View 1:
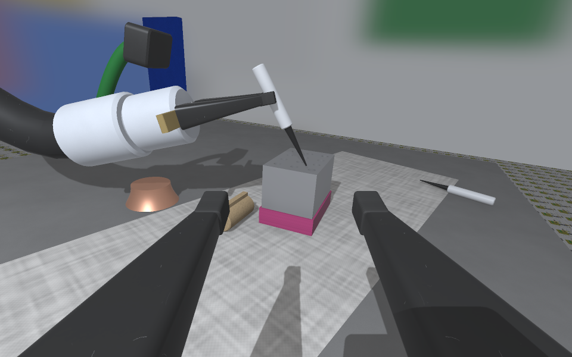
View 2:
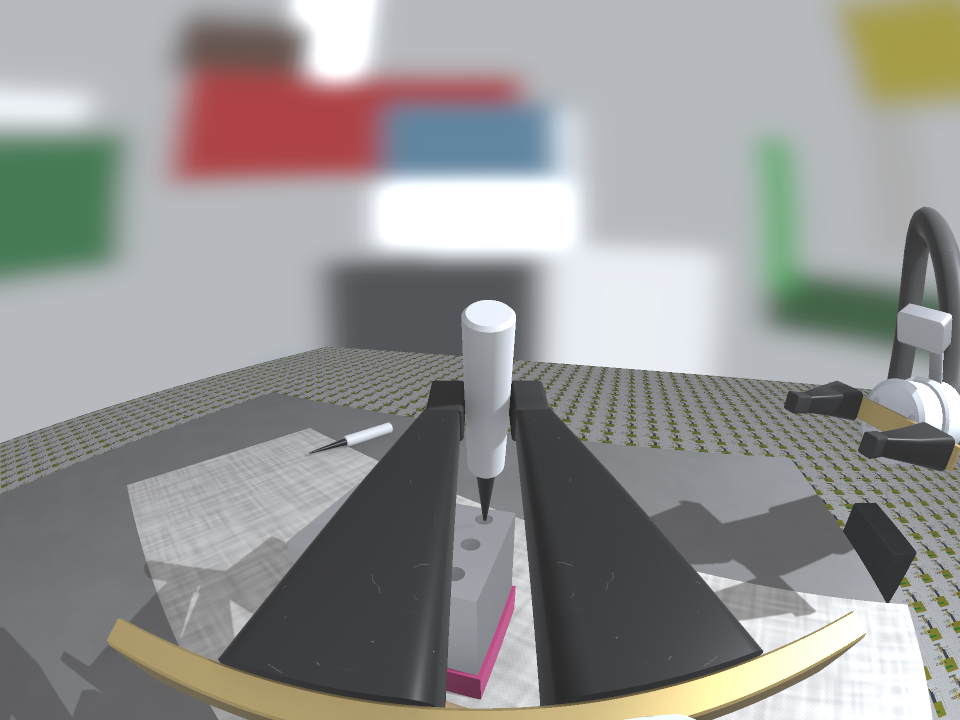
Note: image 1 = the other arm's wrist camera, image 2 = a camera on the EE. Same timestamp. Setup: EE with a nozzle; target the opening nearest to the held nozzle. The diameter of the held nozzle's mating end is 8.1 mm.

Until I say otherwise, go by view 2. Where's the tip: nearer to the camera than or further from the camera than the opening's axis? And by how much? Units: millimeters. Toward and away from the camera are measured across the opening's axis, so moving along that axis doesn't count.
6.2 mm nearer

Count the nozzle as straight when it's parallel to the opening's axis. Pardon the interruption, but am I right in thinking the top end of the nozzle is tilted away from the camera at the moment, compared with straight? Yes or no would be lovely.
No

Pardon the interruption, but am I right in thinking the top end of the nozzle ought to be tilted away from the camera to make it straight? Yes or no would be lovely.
Yes

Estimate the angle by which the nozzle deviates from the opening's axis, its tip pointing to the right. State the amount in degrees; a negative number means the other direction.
0
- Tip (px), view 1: [306, 165]
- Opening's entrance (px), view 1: [311, 169]
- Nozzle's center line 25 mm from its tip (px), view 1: [296, 145]
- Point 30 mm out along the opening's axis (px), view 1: [314, 142]
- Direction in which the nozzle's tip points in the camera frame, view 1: [0.44, 0.84, 0.30]
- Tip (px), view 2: [484, 519]
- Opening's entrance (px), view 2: [484, 519]
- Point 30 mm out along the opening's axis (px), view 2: [484, 463]
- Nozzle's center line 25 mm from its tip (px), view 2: [485, 493]
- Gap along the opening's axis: 4.4 mm
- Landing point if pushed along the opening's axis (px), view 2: [484, 526]
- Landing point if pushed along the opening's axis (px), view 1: [306, 169]
